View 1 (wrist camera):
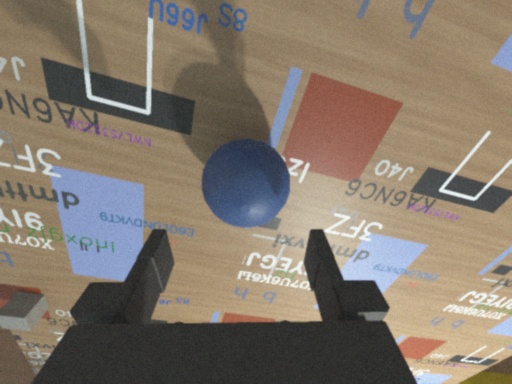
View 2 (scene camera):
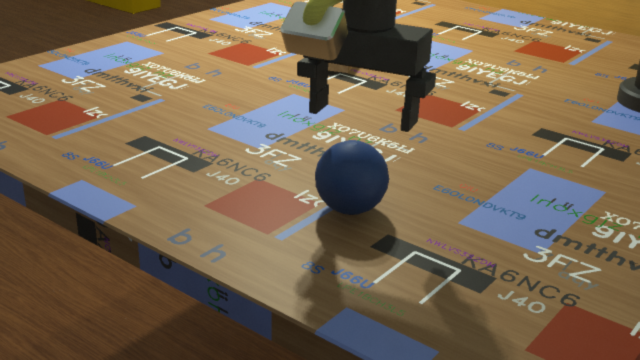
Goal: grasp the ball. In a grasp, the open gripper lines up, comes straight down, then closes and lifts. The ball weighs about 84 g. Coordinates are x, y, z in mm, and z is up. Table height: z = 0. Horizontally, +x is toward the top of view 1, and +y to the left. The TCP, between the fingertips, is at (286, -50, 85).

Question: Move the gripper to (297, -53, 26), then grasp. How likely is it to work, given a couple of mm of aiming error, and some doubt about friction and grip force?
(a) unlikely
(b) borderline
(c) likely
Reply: c

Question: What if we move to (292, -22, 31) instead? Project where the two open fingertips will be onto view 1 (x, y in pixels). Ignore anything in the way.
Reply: (153, 188) and (254, 188)

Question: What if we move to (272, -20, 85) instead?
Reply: (124, 265) and (252, 265)

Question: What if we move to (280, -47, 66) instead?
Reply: (177, 231) and (294, 231)

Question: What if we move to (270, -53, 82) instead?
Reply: (182, 262) and (306, 261)
